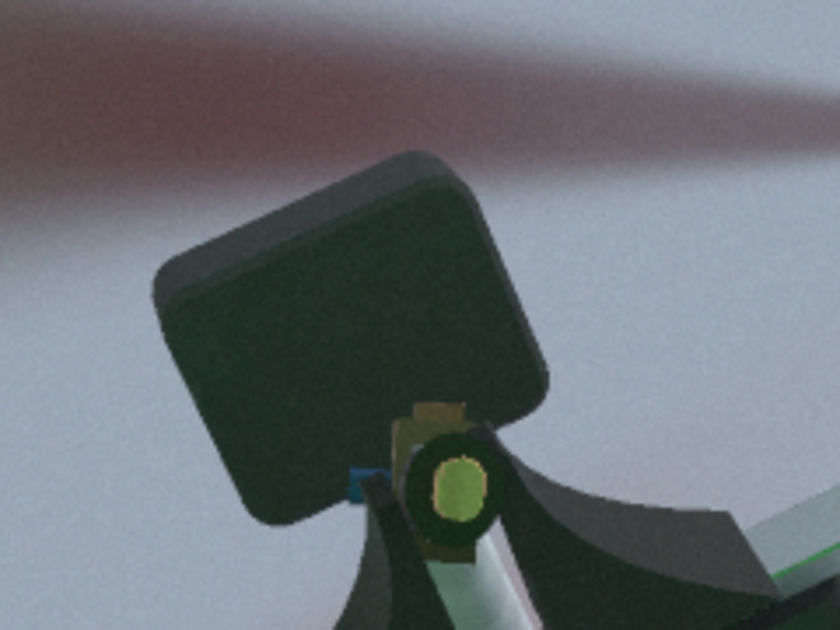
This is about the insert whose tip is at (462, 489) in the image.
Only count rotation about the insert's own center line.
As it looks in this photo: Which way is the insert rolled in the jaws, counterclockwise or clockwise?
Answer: Clockwise

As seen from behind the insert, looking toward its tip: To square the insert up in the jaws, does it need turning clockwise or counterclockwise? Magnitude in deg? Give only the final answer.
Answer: Clockwise, 29°
